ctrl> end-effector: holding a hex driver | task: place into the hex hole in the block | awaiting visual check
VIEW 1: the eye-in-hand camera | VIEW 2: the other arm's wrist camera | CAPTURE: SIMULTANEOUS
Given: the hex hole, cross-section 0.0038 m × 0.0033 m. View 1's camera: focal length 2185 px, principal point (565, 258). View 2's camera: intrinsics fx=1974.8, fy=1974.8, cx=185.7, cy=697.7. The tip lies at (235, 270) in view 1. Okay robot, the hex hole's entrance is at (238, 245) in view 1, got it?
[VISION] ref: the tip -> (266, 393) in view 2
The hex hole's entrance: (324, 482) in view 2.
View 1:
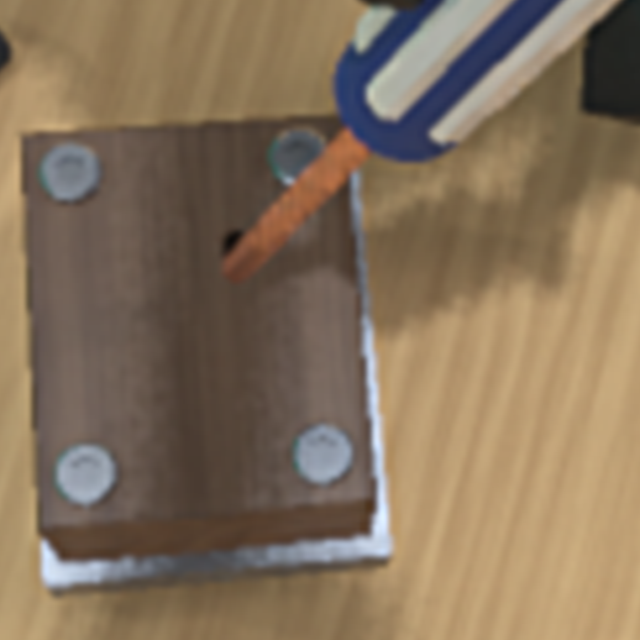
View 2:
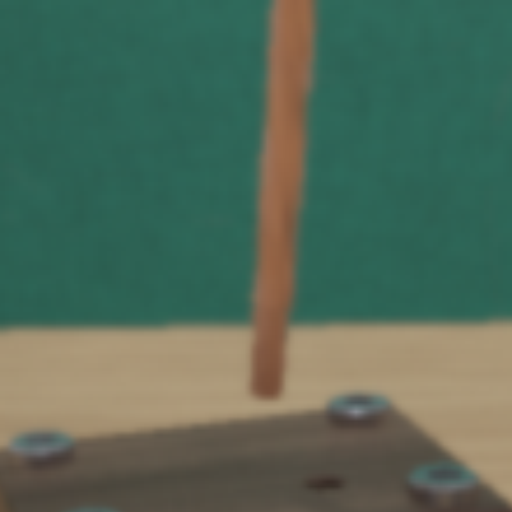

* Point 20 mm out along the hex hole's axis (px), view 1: (232, 191)
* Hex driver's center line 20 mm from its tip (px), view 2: (280, 197)
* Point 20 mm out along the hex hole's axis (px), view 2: (320, 274)
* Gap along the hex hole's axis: 9.3 mm
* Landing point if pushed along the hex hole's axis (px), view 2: (269, 488)
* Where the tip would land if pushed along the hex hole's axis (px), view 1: (237, 292)
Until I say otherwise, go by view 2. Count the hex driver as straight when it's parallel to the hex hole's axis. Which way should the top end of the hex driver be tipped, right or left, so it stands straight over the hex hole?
It should be tipped left.
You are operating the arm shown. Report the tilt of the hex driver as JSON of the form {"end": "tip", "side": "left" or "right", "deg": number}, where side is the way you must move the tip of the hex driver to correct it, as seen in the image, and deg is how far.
{"end": "tip", "side": "right", "deg": 5}
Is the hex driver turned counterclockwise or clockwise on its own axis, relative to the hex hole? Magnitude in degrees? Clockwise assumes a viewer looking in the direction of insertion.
Can't tell exactly from this view: probably between 26° clockwise and 14° counterclockwise. A closer look or another angle would help.
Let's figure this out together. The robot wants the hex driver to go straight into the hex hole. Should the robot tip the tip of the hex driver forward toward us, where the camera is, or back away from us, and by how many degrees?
Forward toward us, 16 degrees.
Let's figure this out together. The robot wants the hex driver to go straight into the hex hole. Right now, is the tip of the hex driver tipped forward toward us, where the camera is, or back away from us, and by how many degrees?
Back away from us, 16 degrees.
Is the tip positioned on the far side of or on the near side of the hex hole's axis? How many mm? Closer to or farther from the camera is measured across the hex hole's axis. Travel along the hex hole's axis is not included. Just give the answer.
1.1 mm to the near side
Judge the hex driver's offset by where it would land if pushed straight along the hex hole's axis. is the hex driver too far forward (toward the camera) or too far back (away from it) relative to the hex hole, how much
too far forward, 1.1 mm
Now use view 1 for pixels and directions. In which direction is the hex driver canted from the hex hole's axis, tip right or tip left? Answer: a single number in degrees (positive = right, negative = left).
-17
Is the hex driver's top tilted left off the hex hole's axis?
No
